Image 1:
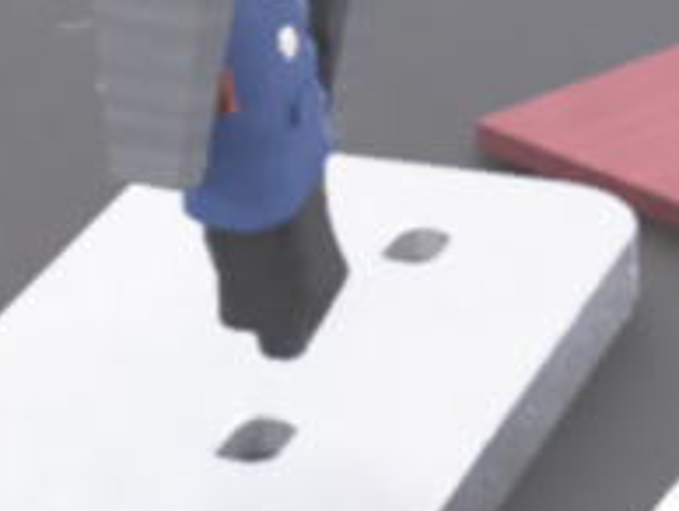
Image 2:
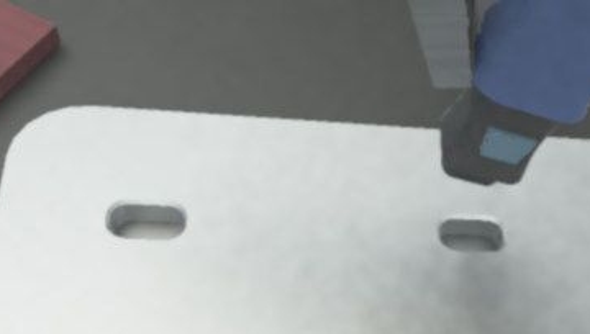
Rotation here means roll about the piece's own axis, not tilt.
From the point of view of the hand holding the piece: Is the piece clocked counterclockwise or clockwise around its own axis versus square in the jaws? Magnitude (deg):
Counterclockwise, 3 deg
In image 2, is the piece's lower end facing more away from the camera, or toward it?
Away
